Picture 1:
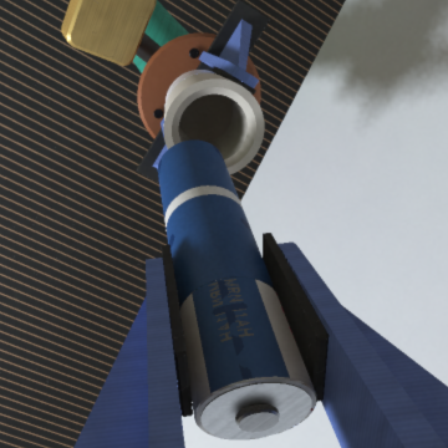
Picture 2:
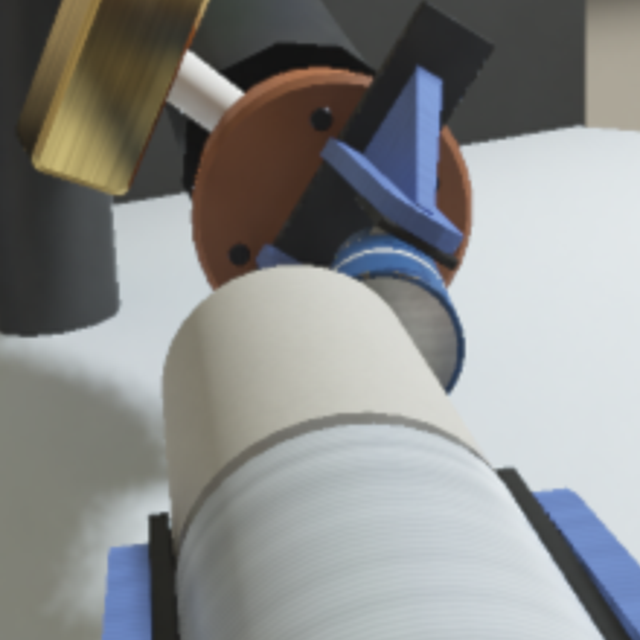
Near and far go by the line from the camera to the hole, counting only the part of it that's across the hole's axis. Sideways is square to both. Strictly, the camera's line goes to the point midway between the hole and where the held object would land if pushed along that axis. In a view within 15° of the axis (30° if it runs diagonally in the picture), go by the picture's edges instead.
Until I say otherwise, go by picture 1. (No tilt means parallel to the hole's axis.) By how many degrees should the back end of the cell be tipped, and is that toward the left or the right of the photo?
6°, toward the left.

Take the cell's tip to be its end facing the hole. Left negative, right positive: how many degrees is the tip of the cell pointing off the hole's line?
-6°

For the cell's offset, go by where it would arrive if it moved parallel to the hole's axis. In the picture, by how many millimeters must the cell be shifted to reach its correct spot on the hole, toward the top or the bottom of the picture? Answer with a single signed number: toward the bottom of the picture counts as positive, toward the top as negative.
-9.8 mm

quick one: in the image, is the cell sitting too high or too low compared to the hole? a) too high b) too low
b

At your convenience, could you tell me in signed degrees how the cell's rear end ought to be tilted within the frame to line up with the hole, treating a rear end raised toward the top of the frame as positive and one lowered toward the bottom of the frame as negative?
+18°

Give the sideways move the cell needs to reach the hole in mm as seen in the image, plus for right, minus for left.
+6.3 mm

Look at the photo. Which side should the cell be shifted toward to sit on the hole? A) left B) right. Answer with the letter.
B
